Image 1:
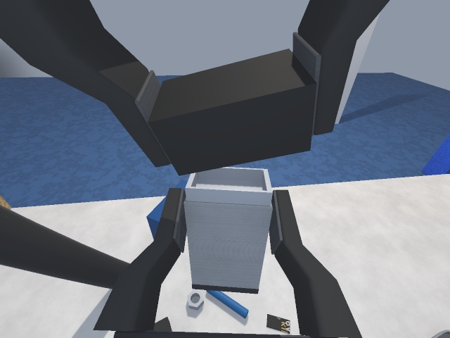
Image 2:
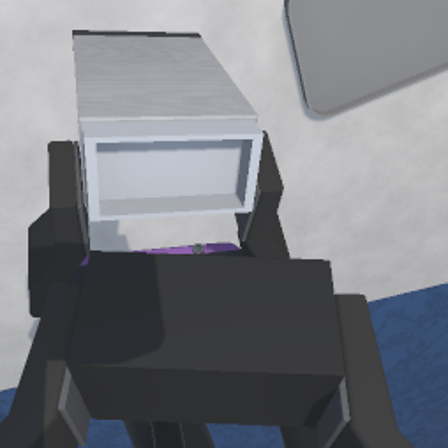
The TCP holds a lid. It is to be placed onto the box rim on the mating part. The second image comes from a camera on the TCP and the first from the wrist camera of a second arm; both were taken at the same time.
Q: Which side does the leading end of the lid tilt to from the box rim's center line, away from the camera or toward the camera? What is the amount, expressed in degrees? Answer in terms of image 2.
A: toward, 13°

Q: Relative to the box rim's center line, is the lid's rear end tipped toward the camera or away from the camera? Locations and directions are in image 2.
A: away

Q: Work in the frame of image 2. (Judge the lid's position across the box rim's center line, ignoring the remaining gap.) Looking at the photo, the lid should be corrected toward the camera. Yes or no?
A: Yes

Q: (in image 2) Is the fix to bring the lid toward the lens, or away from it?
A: Toward the lens, 15 mm.

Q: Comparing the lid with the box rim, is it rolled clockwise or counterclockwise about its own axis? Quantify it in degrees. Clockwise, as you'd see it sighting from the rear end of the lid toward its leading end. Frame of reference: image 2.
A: counterclockwise, 5°

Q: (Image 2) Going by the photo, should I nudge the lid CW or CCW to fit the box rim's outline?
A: Nudge it 5° CW.

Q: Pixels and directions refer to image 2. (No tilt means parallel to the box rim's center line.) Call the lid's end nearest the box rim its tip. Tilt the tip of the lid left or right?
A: Left

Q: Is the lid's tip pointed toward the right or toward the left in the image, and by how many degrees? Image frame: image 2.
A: Toward the right, 18°
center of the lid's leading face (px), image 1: [238, 139]
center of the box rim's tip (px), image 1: [229, 177]
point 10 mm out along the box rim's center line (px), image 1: [230, 162]
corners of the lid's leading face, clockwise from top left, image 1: [185, 131], [289, 108], [310, 151], [179, 176]
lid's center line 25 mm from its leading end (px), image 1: [225, 84]
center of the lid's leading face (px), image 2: [209, 291]
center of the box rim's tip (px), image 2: [175, 178]
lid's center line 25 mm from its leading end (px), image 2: [204, 394]
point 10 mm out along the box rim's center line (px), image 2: [182, 198]
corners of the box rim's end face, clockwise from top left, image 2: [83, 137], [263, 133], [252, 211], [89, 221]
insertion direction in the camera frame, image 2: [-0.23, -0.58, 0.78]
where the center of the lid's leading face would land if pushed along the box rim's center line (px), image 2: [186, 222]
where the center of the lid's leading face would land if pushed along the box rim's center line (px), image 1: [235, 193]
